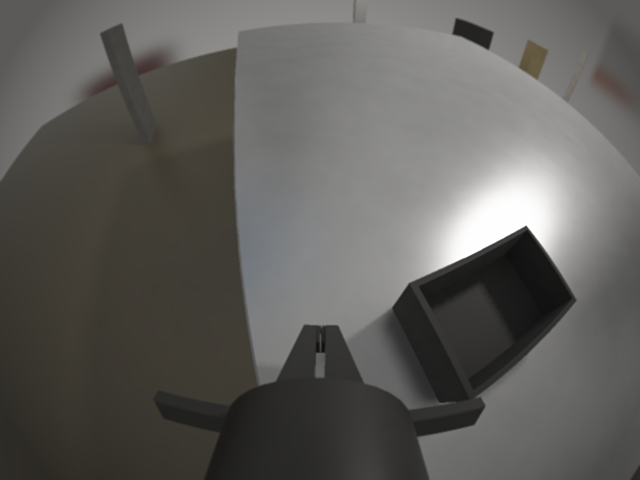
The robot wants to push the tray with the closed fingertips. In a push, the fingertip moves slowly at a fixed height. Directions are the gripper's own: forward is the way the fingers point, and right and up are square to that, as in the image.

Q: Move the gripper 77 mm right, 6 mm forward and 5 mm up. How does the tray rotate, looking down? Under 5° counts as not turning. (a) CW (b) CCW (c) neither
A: c

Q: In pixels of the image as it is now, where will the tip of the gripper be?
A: (448, 314)

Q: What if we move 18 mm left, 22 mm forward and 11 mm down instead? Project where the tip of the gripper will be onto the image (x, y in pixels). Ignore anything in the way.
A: (293, 323)

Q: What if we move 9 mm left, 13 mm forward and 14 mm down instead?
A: (306, 336)

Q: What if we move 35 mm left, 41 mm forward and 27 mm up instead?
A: (268, 259)

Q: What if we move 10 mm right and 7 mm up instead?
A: (339, 320)

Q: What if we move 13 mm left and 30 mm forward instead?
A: (301, 304)

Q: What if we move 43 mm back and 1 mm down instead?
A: (319, 387)
